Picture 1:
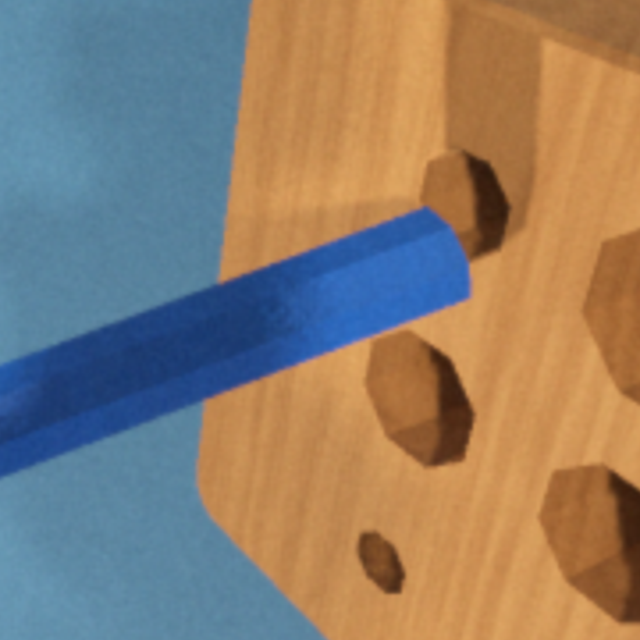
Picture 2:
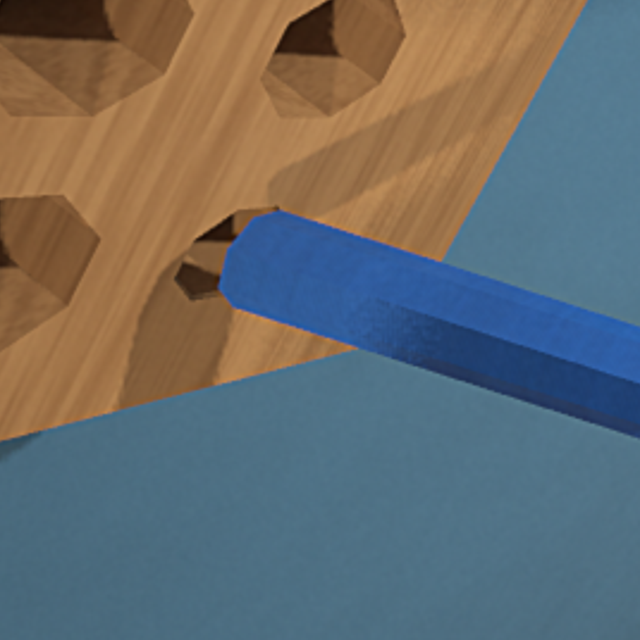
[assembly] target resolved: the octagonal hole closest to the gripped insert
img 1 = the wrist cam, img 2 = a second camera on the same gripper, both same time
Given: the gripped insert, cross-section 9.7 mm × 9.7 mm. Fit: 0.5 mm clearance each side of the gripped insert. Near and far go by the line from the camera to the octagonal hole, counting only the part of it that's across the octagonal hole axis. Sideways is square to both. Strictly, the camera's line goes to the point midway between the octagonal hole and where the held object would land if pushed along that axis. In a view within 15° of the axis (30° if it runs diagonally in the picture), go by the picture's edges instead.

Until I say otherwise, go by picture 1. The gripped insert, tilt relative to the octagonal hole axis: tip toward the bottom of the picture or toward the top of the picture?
Up

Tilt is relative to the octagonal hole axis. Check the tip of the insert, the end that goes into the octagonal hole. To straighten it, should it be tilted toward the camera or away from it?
Away from it

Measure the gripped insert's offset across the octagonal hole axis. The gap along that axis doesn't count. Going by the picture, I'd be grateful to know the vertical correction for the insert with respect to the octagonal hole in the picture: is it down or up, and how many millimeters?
Up, 4 mm

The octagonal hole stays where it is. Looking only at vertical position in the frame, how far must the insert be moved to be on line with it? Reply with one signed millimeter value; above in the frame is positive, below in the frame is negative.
+4 mm
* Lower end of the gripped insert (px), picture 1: (440, 255)
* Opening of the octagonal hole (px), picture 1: (459, 204)
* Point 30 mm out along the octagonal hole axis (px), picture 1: (218, 276)
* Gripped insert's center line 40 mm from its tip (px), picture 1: (61, 398)
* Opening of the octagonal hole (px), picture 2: (235, 253)
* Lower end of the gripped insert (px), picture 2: (257, 258)
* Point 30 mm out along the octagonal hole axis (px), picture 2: (447, 422)
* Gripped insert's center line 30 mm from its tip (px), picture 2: (541, 350)
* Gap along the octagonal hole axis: 5 mm
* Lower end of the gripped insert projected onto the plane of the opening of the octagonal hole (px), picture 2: (223, 231)
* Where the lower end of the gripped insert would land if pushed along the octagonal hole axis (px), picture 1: (475, 244)
